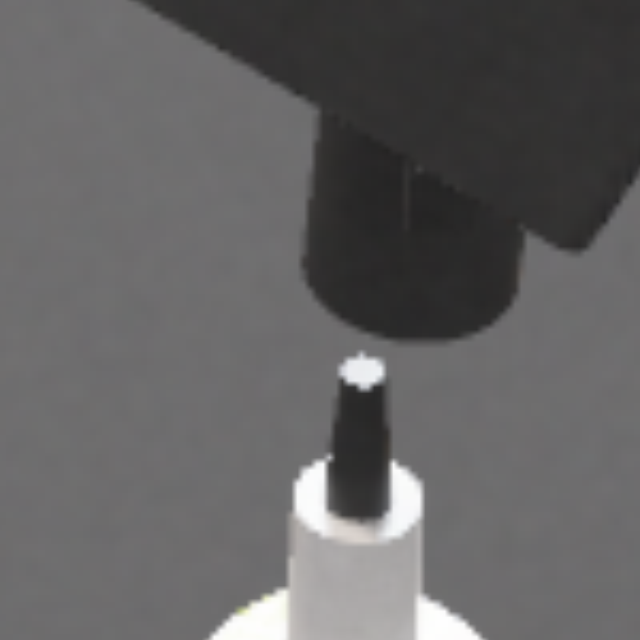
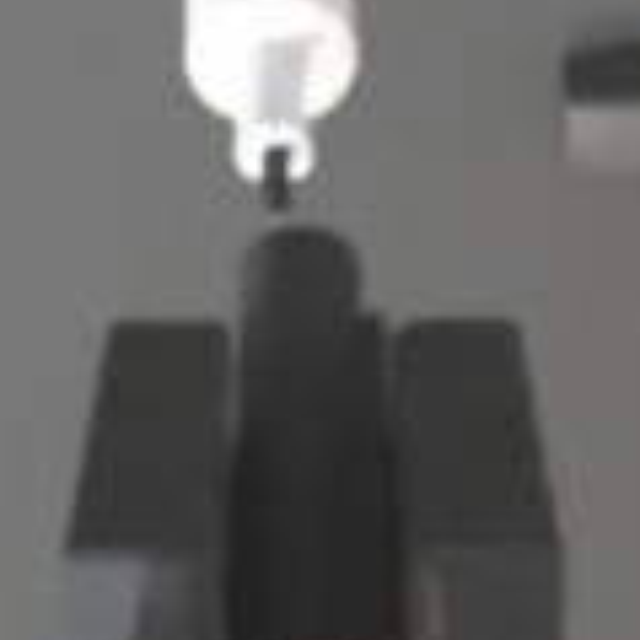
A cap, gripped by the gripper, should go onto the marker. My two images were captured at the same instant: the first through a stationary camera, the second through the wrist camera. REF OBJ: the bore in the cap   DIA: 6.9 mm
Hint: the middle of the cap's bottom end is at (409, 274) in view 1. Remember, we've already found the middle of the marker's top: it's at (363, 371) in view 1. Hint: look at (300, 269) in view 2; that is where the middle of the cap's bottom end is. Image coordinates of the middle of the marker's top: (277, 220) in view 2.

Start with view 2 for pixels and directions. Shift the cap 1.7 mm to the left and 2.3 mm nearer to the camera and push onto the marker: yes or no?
No. That move goes the wrong way. Swing the cap's back end 3° further from the camera, pivoting on its leading end. Shift the cap 1.7 mm to the left and 2.3 mm further from the camera. Then guide it straight on.
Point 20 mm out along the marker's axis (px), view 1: (378, 21)
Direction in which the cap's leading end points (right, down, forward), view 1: [-0.03, 0.80, 0.60]
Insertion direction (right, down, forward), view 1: [0.03, 0.80, 0.60]
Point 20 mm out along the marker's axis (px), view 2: (282, 415)
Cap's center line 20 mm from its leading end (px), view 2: (299, 467)
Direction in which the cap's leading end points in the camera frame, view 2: [-0.02, -0.52, 0.85]
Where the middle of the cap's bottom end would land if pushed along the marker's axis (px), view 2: (297, 197)
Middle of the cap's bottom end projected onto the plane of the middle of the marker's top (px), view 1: (403, 408)
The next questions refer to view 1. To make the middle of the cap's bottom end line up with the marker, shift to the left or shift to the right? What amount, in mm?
Left, 1.8 mm
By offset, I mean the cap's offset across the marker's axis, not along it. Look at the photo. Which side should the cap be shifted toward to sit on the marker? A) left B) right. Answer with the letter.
A
